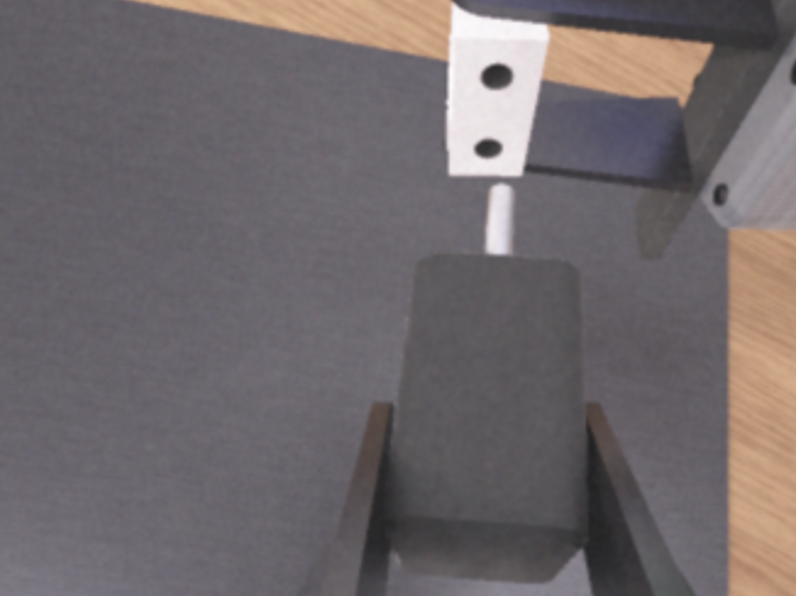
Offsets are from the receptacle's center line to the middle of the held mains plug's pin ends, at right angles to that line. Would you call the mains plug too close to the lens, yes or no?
Yes
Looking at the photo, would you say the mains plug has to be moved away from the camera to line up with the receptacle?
Yes
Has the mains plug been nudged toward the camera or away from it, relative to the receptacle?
Toward it
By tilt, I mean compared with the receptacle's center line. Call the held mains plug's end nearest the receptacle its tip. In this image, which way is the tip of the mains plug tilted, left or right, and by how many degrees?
Right, 4 degrees
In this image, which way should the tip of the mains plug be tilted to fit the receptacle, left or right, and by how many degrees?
Left, 4 degrees
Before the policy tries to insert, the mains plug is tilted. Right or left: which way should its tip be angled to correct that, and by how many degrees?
Left, 4 degrees
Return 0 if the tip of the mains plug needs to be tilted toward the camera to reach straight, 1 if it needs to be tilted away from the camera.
0
